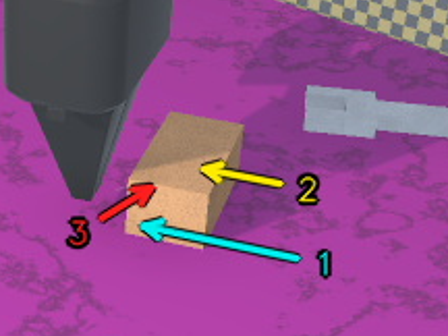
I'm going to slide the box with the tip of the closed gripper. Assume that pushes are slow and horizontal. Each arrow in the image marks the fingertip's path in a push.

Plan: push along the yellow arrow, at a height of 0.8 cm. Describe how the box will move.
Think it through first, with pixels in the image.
The push goes from [280, 183] to [204, 169].
In the image, it goes mostly left.
The center of mass is at [185, 177]. Projected to the push's height, it's at [184, 189].
The push's line passes above the center of mass.
Pushing left, above the center of mass, turns it counterclockwise.
Answer: It slides, and turns counterclockwise by about 30° (seen from above).
